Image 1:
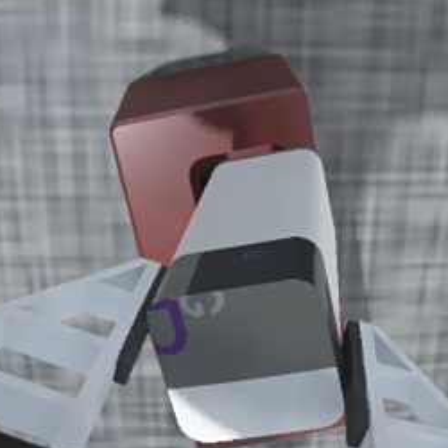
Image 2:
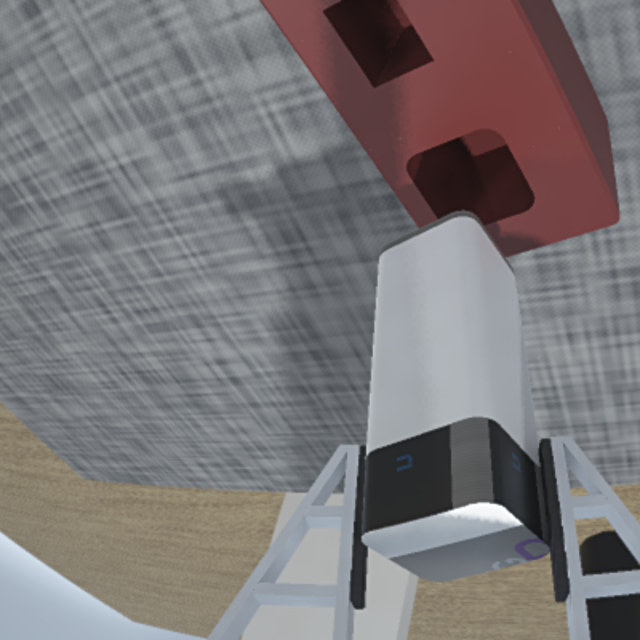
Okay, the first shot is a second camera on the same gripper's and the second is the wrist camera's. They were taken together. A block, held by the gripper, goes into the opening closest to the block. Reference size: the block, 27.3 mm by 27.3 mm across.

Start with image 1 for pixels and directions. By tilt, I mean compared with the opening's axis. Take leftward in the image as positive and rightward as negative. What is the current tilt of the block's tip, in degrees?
-8°

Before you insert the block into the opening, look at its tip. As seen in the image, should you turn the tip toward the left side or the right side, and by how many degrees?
The left side, 8 degrees

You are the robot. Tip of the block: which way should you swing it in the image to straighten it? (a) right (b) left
b

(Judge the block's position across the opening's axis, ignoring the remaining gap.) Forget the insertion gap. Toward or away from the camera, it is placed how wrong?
Too much toward the camera

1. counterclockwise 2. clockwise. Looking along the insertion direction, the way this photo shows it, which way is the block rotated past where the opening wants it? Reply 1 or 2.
1

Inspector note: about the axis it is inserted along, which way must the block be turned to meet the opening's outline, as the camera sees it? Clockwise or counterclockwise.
clockwise

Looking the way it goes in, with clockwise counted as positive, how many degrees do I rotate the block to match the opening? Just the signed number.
+2

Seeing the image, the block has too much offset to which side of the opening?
The right

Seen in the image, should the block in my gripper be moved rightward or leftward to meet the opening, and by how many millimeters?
Leftward, 7.0 mm

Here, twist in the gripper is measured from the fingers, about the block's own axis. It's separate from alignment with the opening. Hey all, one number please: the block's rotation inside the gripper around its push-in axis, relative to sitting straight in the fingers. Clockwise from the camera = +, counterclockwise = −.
-28°

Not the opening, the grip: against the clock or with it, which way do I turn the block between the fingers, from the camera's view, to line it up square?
with

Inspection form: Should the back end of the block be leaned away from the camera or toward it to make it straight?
The back end should be leaned 4° away from the camera.

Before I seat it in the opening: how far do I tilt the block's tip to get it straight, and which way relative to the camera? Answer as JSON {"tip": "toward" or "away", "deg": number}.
{"tip": "toward", "deg": 4}

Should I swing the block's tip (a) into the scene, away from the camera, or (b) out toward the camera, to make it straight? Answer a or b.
b
